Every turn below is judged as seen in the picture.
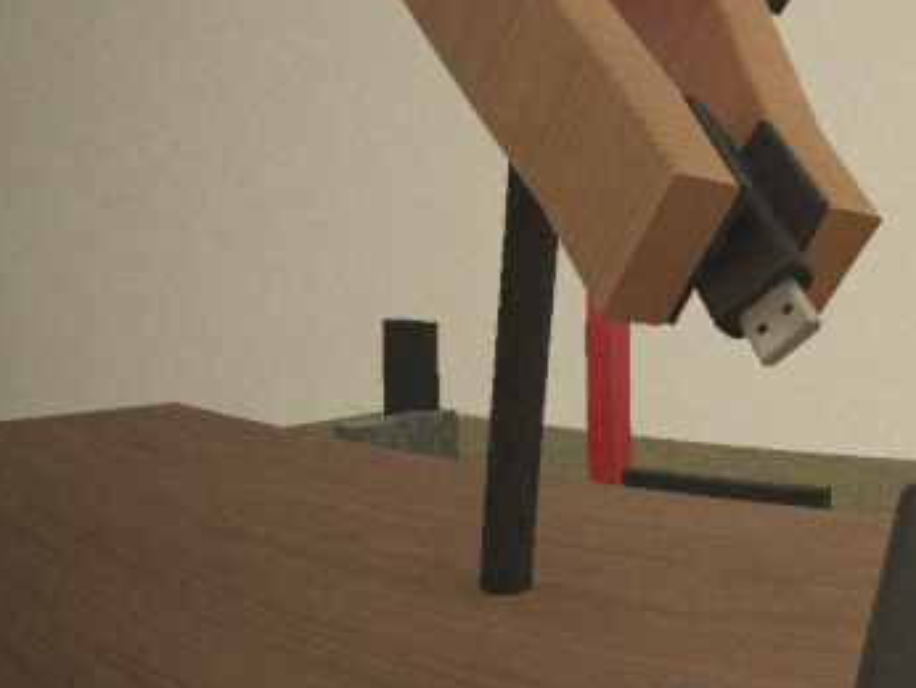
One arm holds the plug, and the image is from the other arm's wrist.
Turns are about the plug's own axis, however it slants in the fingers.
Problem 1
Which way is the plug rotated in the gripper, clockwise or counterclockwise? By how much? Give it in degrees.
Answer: 27° clockwise
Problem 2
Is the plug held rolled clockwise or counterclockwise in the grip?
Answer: Clockwise
